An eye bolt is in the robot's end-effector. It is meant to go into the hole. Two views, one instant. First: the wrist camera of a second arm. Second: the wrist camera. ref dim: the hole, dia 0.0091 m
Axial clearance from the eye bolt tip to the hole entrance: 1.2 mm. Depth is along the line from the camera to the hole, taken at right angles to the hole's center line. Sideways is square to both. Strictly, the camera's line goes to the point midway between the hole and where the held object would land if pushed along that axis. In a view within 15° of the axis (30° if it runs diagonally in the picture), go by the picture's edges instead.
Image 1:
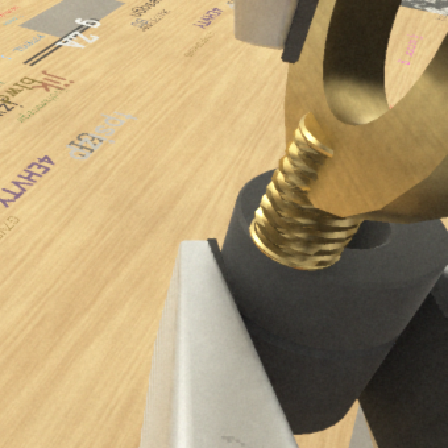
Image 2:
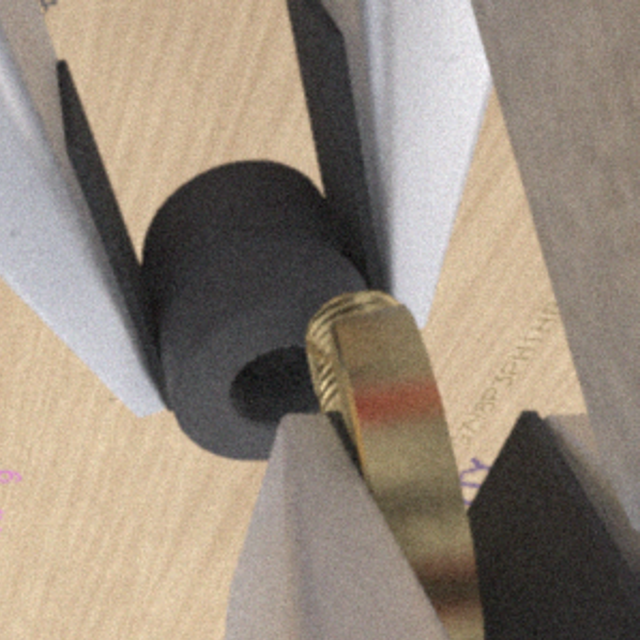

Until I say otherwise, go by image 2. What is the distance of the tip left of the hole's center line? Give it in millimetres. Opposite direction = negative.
-7.2
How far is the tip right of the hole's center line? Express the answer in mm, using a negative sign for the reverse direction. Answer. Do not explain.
7.2
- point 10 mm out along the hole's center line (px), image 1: (387, 117)
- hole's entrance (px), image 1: (341, 216)
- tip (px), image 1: (292, 242)
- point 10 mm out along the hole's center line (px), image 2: (308, 469)
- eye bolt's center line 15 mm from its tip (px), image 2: (388, 458)
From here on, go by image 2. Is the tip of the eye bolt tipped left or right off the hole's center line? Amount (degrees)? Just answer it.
6 degrees right
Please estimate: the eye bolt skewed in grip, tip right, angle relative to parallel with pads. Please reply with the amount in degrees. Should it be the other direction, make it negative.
5
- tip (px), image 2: (354, 327)
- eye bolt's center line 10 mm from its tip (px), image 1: (350, 139)
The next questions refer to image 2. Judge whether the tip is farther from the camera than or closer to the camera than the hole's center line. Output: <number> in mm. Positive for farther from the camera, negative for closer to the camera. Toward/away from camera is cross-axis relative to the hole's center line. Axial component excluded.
-4.7
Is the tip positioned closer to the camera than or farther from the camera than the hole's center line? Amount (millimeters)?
4.7 mm closer
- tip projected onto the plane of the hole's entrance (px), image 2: (350, 318)
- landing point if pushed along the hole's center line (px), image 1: (288, 253)
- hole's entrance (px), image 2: (281, 388)
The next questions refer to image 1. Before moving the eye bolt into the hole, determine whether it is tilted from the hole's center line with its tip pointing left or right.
left
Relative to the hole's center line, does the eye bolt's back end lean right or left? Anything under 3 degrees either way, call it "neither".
right
